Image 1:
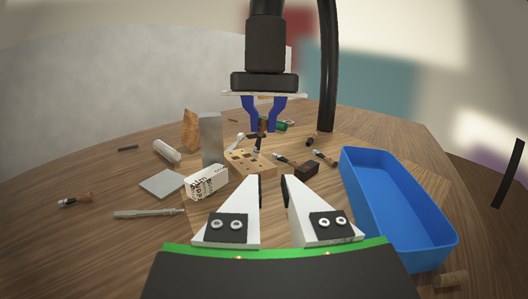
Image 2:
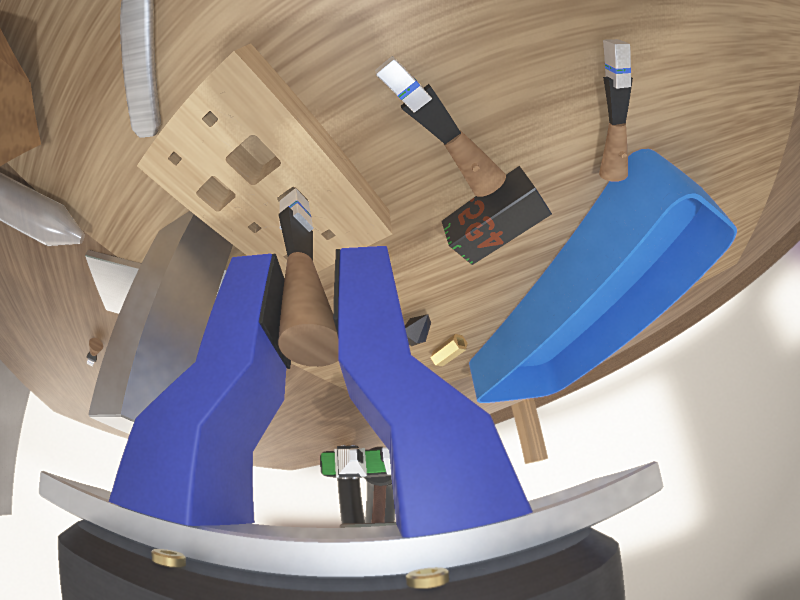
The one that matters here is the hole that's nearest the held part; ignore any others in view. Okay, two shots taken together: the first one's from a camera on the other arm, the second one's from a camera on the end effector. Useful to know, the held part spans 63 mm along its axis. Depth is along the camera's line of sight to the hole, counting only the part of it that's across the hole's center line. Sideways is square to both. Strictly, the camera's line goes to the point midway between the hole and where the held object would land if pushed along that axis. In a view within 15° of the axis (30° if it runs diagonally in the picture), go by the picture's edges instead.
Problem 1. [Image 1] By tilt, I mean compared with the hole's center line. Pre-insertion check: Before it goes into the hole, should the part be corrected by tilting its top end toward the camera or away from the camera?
Its top end should be tilted 7° toward the camera.
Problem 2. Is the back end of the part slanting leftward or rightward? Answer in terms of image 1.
It slants rightward.
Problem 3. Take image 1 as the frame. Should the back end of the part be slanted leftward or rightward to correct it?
It should be slanted leftward.
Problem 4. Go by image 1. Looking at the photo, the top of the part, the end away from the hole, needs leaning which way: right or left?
left
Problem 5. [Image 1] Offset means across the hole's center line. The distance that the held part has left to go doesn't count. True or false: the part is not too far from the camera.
False
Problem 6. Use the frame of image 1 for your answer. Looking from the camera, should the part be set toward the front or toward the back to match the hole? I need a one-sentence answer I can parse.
It should be set toward the front.
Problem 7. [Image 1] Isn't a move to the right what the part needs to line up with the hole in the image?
No
